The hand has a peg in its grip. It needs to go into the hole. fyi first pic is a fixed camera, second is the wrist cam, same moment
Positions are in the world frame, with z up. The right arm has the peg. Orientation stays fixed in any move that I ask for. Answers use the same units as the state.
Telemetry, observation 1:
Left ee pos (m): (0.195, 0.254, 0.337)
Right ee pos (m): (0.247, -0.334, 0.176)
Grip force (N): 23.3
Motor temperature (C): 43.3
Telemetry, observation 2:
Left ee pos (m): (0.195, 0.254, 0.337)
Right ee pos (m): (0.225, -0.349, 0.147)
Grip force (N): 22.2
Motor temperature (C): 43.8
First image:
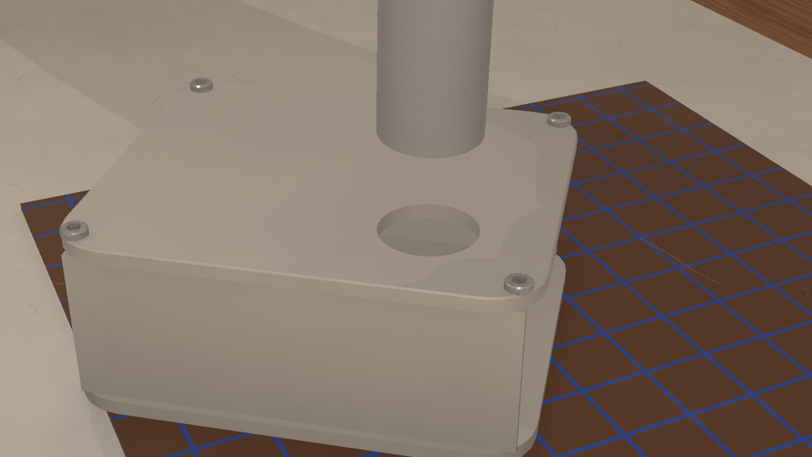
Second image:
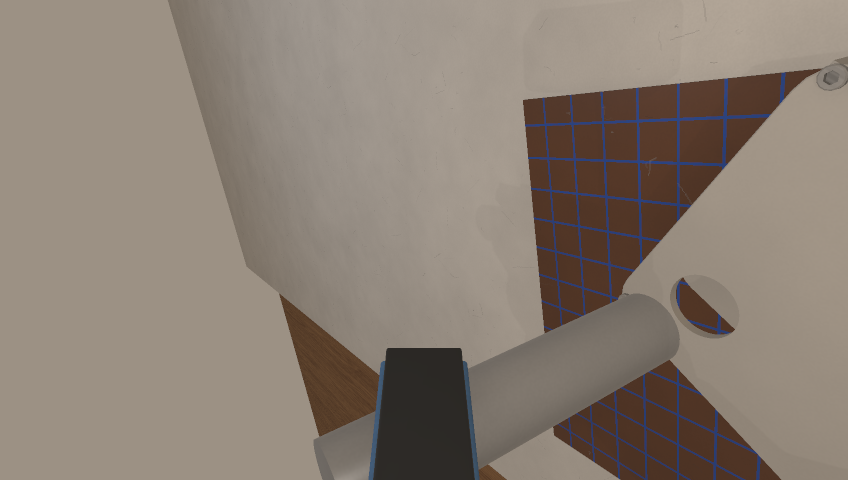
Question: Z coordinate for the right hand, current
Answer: 0.147

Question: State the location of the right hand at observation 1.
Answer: (0.247, -0.334, 0.176)

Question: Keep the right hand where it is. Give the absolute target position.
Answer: (0.225, -0.349, 0.147)

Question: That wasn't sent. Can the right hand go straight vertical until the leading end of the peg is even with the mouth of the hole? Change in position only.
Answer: (0.000, 0.000, -0.026)
